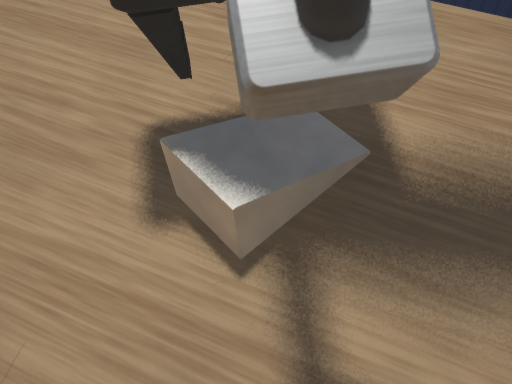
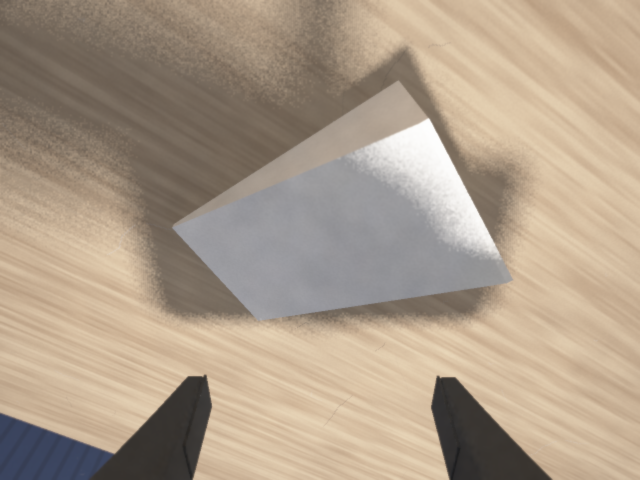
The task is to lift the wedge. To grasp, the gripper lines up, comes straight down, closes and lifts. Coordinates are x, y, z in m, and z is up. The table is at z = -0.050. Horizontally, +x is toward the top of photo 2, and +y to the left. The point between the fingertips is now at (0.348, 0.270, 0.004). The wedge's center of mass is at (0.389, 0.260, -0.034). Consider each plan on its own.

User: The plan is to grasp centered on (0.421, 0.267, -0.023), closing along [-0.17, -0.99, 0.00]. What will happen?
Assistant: A finger hits the wedge on the way in.

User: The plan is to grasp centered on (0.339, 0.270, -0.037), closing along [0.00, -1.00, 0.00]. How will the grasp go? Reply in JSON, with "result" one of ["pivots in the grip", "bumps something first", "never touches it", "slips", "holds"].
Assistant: {"result": "slips"}

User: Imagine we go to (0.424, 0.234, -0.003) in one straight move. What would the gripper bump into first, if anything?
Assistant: Nothing
